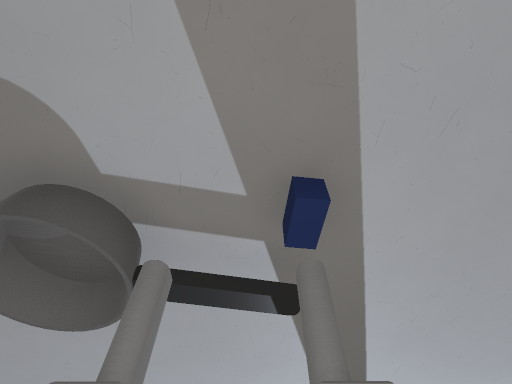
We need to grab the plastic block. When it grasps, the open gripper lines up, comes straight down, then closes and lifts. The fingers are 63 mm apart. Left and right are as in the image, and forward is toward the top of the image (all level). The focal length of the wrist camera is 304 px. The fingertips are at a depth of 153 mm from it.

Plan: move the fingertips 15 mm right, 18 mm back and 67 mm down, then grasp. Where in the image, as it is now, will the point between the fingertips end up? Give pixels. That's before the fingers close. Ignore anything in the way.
[262, 215]

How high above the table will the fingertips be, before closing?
15 mm

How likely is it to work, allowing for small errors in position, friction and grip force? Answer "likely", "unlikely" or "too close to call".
unlikely

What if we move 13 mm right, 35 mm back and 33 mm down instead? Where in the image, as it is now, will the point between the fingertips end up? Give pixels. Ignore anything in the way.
[259, 267]

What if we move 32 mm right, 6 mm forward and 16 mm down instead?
[294, 240]

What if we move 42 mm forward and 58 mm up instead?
[213, 334]
